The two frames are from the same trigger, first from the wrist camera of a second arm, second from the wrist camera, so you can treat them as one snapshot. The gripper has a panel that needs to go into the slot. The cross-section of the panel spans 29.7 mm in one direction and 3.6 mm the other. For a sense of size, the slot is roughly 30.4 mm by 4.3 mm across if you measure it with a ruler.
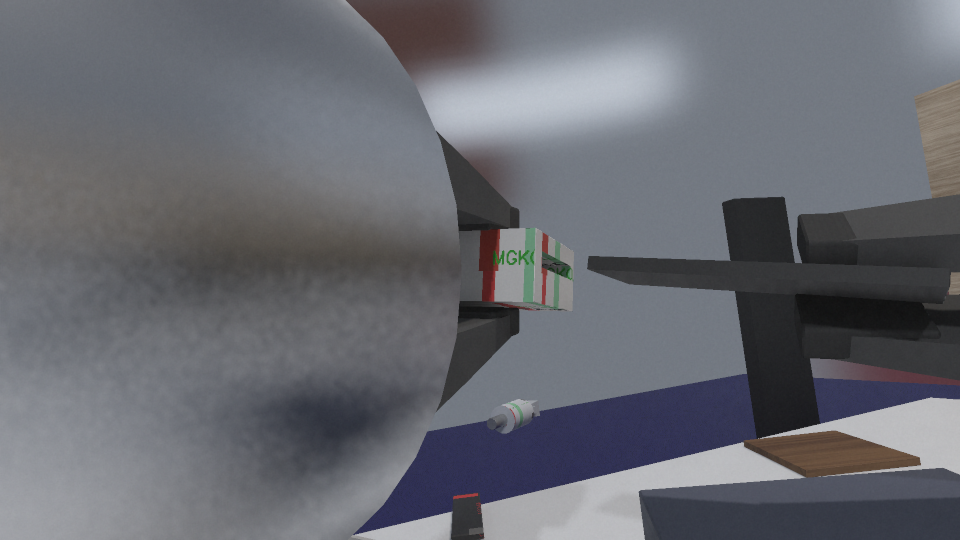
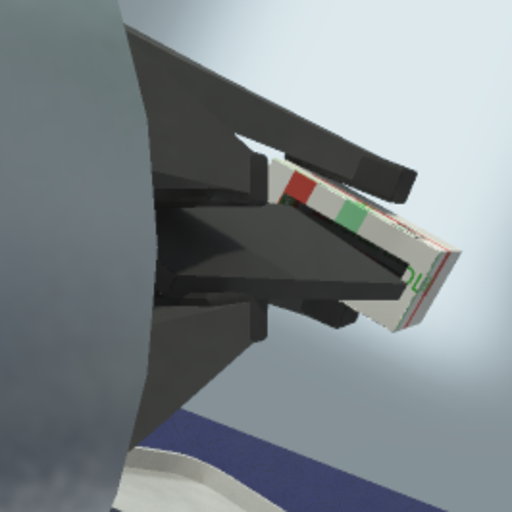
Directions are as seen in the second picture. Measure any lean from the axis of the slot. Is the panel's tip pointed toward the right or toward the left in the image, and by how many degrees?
Toward the right, 13°

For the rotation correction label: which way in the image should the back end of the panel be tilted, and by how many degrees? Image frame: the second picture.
Right, 13°

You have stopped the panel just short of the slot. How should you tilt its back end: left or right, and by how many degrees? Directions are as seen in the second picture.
Right, 13°

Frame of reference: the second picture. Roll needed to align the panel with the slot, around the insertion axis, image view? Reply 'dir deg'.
ccw 2

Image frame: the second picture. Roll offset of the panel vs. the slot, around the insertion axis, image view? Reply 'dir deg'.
cw 2

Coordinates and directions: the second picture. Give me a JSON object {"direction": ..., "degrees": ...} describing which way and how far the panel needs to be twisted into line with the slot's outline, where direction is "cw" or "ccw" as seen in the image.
{"direction": "ccw", "degrees": 2}

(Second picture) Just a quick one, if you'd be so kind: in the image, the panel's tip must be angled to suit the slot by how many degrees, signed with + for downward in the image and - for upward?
-2°

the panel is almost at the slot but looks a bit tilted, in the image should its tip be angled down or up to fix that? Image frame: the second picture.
its tip should be angled up.

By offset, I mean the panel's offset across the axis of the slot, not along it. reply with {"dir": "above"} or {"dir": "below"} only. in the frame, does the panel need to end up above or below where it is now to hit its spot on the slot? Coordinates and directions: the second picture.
{"dir": "above"}

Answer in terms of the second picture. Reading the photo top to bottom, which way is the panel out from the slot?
Toward the bottom

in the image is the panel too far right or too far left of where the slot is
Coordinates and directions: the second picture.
too far right

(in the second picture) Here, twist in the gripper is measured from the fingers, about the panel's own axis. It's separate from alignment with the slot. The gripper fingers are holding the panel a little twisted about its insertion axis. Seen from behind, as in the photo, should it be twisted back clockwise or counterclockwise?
Counterclockwise

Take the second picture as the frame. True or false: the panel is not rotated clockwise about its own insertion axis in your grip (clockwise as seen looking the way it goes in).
False

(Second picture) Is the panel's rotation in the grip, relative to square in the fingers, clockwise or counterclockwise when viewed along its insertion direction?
Clockwise
